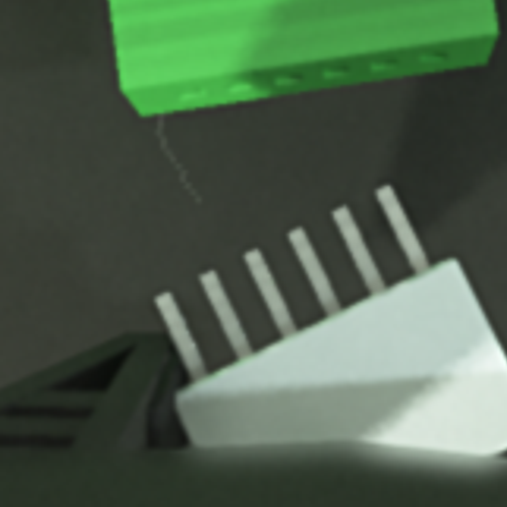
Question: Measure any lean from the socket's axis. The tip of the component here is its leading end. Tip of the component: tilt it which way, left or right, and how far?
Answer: 17° to the right

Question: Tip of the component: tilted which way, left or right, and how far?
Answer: 17° to the left

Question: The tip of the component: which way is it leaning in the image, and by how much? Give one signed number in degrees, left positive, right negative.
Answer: 17°

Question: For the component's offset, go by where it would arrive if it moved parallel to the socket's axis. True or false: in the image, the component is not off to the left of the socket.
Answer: False

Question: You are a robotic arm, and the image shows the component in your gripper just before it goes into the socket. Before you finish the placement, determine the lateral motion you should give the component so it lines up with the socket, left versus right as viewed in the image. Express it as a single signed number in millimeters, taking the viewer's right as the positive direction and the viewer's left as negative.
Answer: +4.6 mm

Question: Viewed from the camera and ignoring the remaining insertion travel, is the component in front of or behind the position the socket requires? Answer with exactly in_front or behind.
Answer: behind

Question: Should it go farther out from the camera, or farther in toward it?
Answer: Farther in toward the camera, 2.2 mm.
